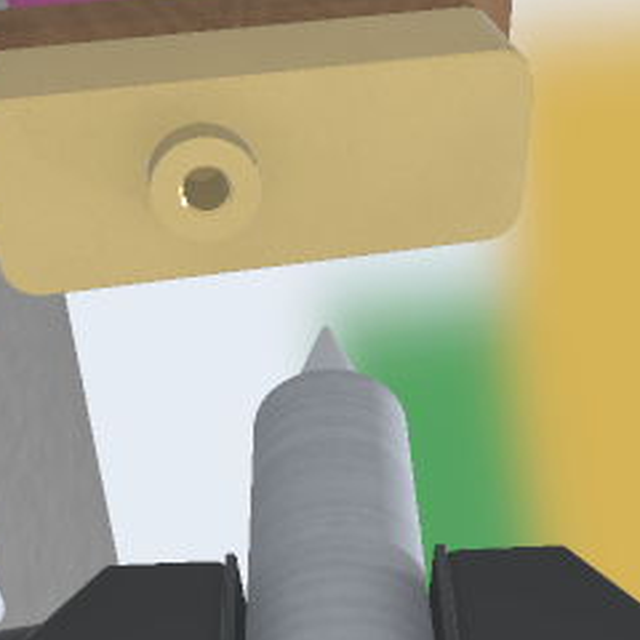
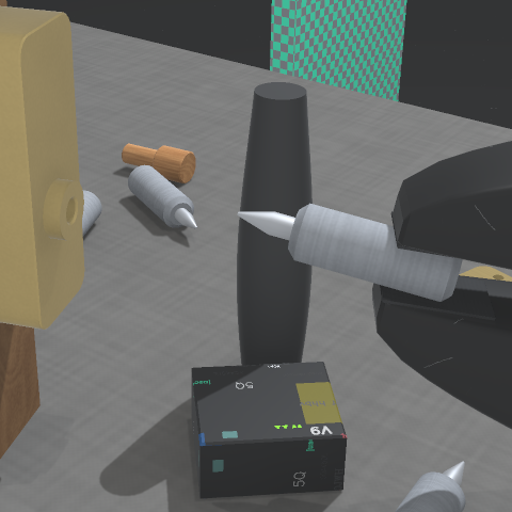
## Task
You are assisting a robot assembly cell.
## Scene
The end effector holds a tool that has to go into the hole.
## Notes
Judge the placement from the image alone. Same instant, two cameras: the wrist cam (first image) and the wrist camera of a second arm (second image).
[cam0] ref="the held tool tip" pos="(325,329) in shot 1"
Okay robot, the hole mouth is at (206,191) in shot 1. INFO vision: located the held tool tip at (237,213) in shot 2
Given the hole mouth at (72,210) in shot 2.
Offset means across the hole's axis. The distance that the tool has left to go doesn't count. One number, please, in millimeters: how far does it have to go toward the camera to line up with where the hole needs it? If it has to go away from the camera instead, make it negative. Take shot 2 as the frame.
-9.1 mm
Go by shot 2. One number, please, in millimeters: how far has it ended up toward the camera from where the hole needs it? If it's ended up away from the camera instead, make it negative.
+9.1 mm
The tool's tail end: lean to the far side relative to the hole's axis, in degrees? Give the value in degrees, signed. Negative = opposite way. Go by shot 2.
5
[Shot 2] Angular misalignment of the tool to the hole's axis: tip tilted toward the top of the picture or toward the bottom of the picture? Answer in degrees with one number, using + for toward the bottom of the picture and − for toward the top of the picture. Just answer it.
-8
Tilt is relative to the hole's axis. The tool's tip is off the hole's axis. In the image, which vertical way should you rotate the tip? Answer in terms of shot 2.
Down
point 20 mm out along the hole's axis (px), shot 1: (222,266)
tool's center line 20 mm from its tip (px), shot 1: (331,461)
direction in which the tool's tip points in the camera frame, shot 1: [-0.04, -0.68, 0.73]
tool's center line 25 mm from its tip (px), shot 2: (340,242)
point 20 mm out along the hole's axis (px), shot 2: (147,221)
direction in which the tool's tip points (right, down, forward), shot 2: [-0.95, -0.27, 0.14]
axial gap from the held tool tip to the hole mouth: 44.7 mm
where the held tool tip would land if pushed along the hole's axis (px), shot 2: (60,189)
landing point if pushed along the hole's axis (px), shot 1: (264,142)
